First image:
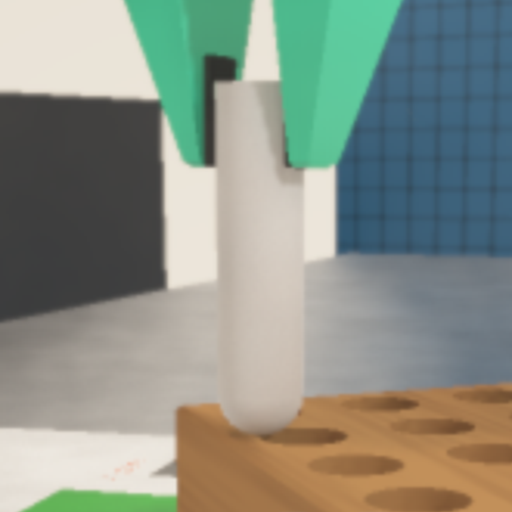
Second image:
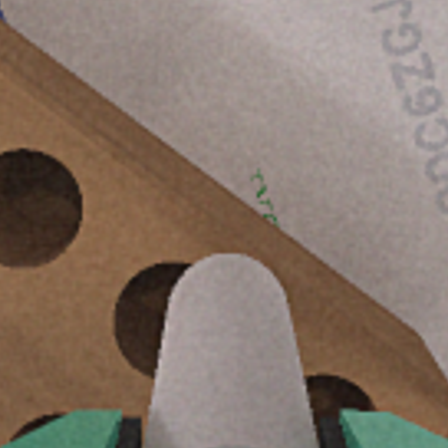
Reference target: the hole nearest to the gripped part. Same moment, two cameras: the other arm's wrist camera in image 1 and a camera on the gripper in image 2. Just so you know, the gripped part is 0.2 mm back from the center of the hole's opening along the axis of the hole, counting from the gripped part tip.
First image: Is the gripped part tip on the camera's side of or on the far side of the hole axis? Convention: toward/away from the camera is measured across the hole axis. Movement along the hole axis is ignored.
far side

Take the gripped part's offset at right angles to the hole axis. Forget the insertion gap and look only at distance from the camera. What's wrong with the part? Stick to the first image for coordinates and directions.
Too far from the camera.
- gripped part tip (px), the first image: [260, 434]
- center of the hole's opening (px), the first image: [304, 436]
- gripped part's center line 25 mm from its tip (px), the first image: [260, 299]
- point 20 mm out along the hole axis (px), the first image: [303, 328]
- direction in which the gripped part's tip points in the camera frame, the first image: [0.00, 0.97, 0.23]
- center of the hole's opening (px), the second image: [172, 321]
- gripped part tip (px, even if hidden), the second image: [227, 298]
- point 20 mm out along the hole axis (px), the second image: [164, 374]
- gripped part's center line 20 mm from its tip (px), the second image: [228, 349]
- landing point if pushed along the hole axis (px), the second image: [227, 297]
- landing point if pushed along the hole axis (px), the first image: [260, 435]
